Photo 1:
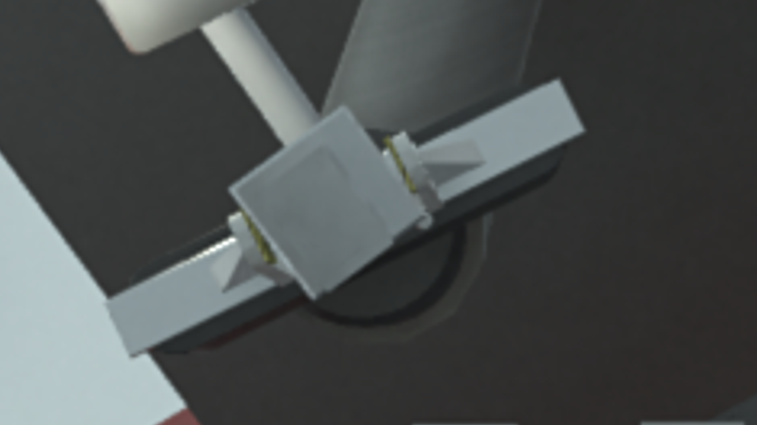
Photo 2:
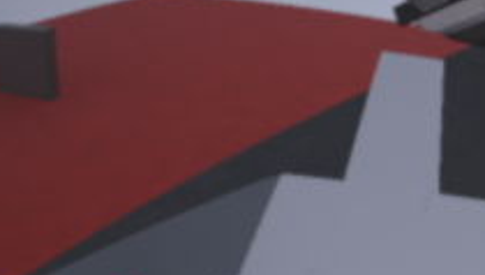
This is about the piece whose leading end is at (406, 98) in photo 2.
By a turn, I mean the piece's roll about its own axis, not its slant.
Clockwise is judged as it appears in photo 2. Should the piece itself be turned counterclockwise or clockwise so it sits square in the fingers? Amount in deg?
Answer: 11 degrees counterclockwise
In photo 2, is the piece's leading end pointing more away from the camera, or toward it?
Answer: away
